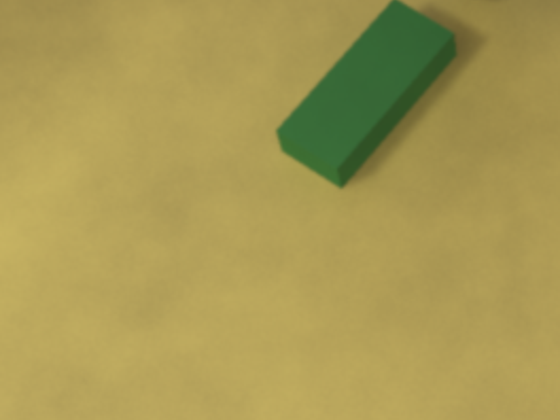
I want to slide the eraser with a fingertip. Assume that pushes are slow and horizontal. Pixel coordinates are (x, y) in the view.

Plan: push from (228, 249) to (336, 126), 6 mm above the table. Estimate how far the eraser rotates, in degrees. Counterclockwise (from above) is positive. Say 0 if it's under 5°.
0
